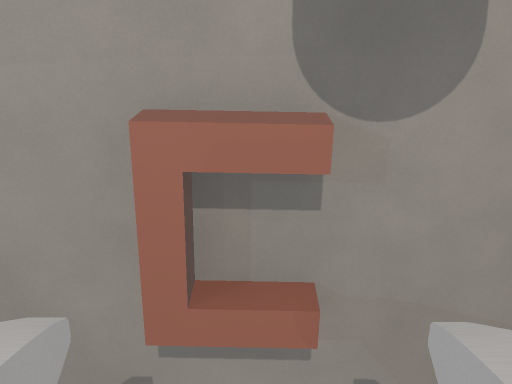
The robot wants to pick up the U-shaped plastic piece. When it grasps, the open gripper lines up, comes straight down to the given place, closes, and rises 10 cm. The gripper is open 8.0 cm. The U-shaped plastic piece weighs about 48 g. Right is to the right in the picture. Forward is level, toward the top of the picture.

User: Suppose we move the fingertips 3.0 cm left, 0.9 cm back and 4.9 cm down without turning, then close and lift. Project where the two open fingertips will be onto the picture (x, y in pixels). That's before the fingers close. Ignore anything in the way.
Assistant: (37, 257) and (283, 260)

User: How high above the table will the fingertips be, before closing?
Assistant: 2.3 cm

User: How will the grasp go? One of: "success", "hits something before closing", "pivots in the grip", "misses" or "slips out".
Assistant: misses

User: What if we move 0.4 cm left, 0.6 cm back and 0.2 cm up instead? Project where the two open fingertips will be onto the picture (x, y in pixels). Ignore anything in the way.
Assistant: (51, 355) and (410, 360)

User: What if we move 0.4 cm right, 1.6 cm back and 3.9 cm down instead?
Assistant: (136, 296) and (394, 298)

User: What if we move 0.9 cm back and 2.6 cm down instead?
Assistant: (108, 296) and (394, 300)

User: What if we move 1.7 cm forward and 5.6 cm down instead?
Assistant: (127, 175) and (377, 177)

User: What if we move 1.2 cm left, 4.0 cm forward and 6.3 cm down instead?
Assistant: (88, 101) and (340, 103)

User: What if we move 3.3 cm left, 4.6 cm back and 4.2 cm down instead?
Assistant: (35, 365) and (271, 368)
